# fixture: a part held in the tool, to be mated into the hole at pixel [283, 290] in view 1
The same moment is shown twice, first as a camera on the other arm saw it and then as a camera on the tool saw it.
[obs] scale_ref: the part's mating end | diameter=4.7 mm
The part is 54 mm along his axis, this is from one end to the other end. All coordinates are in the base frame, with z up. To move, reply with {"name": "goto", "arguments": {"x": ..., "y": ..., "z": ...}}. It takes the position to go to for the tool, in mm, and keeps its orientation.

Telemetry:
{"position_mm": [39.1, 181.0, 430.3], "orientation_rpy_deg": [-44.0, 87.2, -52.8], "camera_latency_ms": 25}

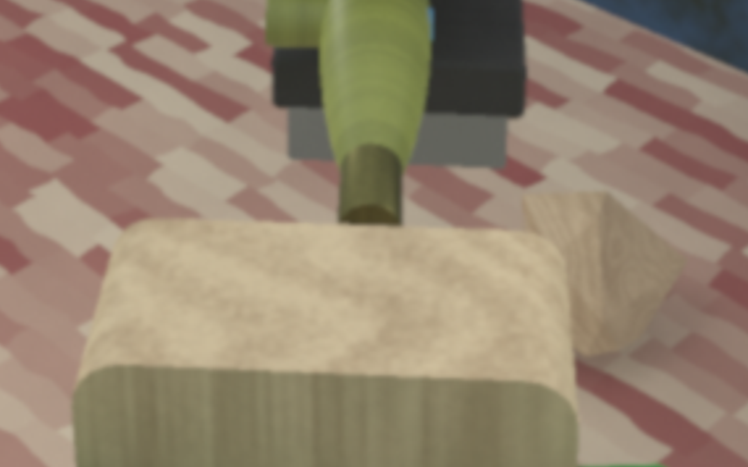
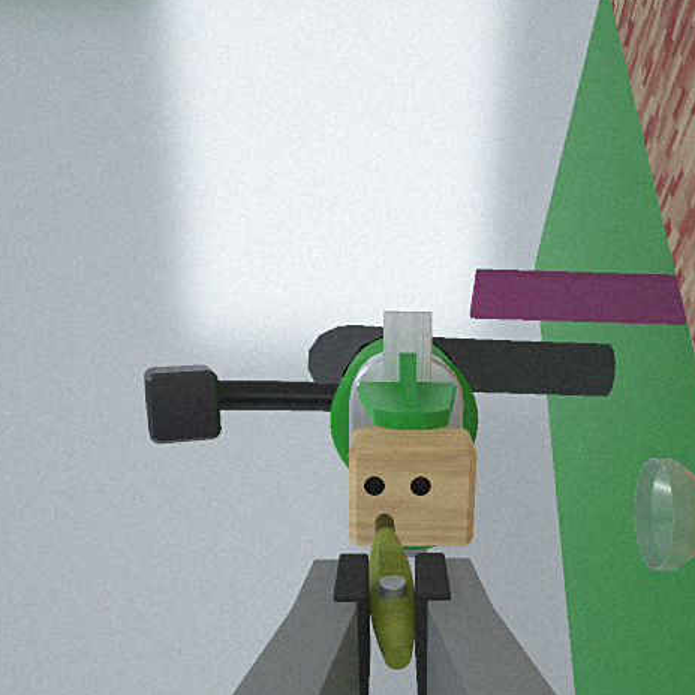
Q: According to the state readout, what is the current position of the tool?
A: [39.1, 181.0, 430.3]
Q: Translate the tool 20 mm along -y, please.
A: {"name": "goto", "arguments": {"x": 39.1, "y": 161.0, "z": 430.3}}
